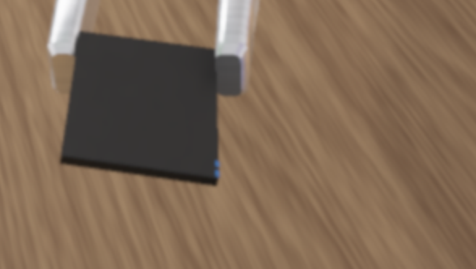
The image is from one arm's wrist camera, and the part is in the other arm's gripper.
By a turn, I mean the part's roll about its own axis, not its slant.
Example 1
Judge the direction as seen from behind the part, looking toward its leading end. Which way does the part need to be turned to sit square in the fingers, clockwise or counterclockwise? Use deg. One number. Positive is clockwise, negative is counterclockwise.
12
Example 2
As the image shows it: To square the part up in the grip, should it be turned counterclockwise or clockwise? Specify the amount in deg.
Counterclockwise, 12°
